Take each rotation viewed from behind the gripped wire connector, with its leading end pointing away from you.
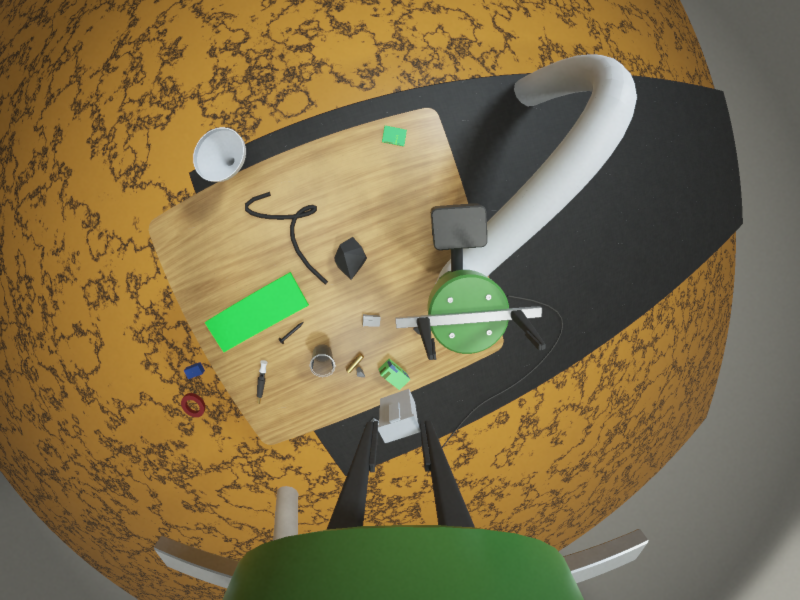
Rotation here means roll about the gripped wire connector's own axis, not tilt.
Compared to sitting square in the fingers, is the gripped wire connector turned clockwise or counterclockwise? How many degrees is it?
21° counterclockwise
